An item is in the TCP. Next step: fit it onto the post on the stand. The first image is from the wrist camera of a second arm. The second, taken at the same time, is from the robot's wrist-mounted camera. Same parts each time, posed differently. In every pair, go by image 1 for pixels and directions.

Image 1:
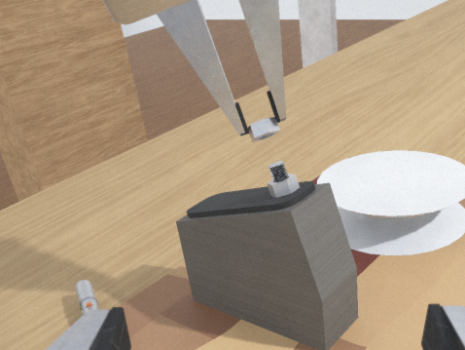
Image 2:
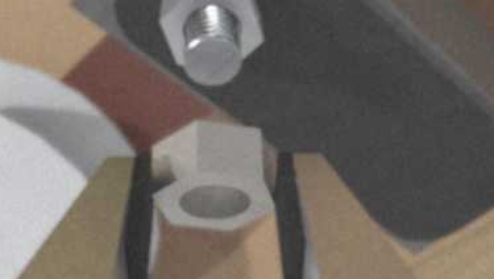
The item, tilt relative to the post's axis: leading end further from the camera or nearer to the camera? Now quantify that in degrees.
17.4 degrees nearer
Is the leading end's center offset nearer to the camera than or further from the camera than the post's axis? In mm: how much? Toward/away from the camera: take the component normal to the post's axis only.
4.3 mm further
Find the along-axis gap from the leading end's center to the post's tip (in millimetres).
13.0

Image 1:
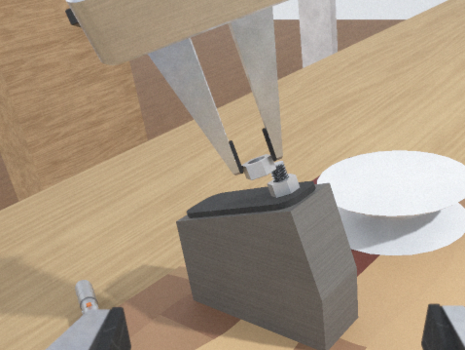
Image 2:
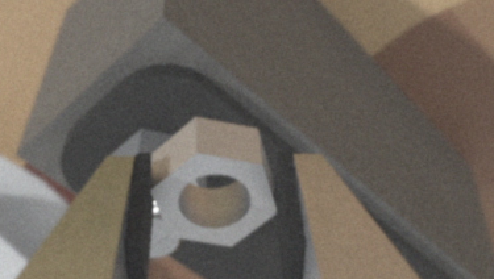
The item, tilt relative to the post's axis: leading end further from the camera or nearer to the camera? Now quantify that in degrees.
0.0 degrees
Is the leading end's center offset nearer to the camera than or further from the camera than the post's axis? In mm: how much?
13.2 mm nearer
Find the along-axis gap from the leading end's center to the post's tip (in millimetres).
0.3
